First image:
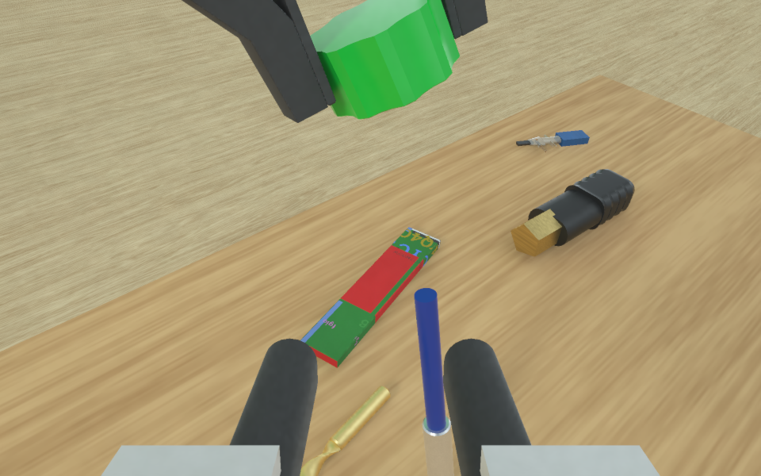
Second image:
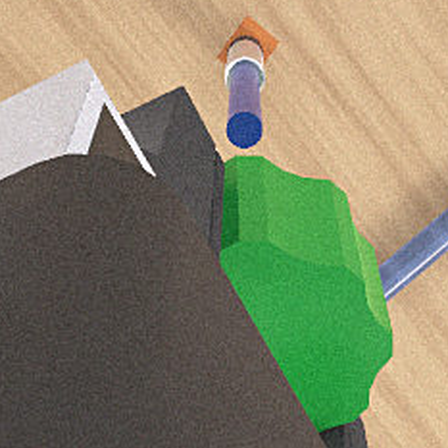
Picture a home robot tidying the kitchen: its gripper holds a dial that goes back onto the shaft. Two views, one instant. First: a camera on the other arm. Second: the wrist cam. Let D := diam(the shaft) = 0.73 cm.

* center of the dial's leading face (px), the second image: x=241, y=269
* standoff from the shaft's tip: 6.86 cm
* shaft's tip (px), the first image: x=425, y=295
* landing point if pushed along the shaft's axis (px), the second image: x=242, y=145
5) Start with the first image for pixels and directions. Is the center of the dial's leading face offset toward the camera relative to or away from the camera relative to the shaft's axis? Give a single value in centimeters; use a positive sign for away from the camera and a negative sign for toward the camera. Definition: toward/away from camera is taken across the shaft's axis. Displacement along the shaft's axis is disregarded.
0.01
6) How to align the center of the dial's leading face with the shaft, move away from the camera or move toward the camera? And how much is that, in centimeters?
toward, 0.01 cm
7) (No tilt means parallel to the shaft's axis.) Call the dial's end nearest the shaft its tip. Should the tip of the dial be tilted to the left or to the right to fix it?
The tip should be tilted to the left.
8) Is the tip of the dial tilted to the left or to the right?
The tip is tilted to the right.
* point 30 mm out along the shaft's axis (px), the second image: x=244, y=169
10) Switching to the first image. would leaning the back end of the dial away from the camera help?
yes
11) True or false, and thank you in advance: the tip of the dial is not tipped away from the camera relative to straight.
False
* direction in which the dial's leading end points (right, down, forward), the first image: [0.39, 0.74, 0.54]
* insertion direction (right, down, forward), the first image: [0.11, 0.83, 0.55]
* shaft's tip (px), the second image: x=244, y=130
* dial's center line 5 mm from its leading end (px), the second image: x=241, y=294
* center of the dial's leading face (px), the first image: x=395, y=82
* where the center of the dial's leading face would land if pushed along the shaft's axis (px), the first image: x=415, y=295
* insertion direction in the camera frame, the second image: [0.05, -0.43, 0.90]
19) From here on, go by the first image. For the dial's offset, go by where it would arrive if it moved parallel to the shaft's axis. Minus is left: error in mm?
-3.1 mm
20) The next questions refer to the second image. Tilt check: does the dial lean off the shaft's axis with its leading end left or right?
left
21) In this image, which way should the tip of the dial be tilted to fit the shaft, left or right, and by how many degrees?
Right, 2 degrees
